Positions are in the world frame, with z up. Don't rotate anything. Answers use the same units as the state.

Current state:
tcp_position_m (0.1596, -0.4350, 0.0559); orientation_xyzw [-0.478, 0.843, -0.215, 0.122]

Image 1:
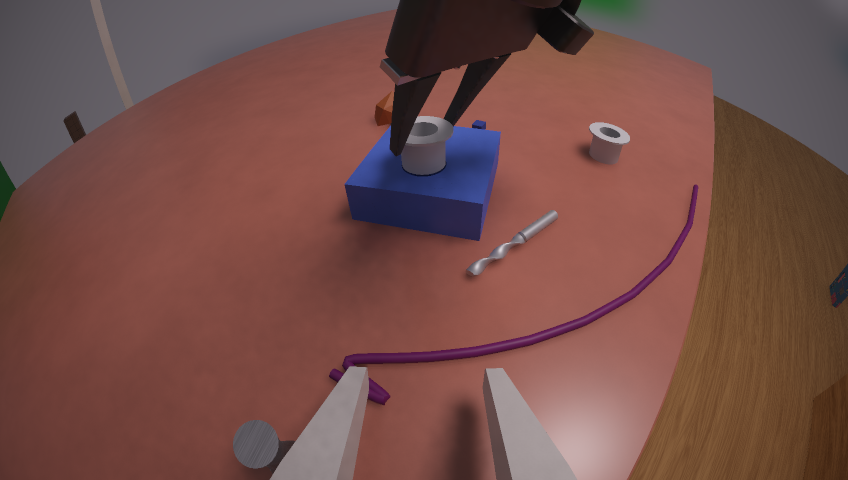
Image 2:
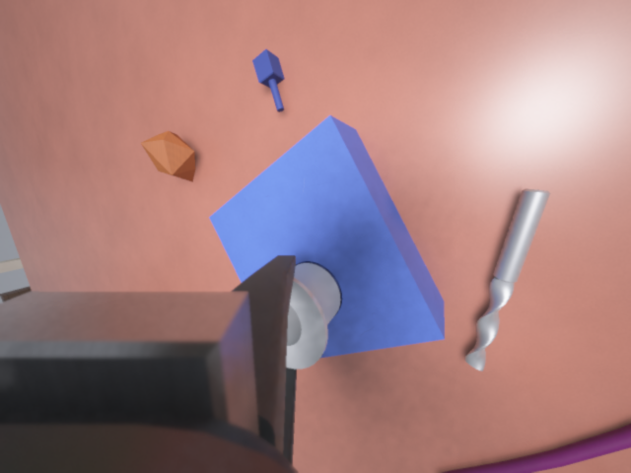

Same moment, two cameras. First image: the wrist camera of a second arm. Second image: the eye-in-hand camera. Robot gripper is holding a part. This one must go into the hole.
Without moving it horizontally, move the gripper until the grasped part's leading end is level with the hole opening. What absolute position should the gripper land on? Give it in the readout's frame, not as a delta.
(0.1596, -0.4350, 0.0546)

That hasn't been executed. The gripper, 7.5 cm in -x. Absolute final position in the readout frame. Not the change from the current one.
(0.0846, -0.4350, 0.0559)
